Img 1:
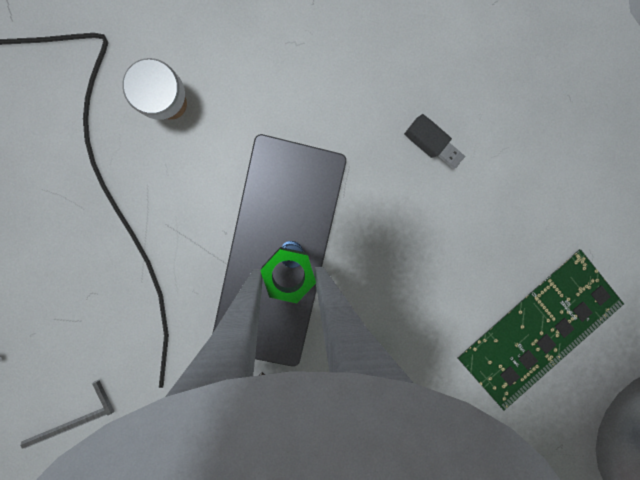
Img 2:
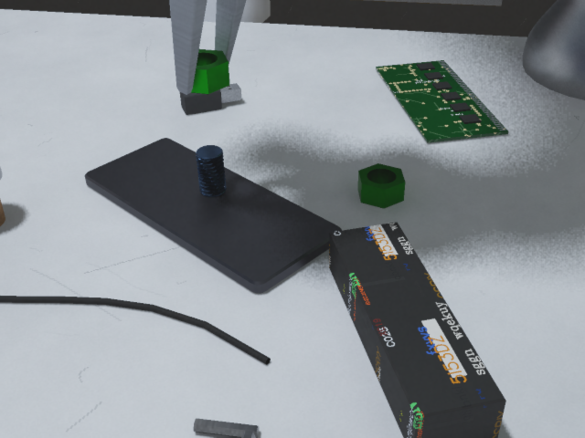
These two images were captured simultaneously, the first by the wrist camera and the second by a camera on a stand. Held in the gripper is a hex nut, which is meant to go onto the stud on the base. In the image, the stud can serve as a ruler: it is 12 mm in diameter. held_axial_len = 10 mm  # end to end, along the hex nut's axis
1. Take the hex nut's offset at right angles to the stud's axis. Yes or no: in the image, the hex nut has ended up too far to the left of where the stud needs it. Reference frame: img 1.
Yes

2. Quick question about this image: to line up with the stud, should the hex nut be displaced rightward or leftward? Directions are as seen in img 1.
It should be displaced rightward.

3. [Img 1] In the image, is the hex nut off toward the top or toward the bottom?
Bottom

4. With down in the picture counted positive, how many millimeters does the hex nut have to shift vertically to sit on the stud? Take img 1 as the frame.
-2 mm
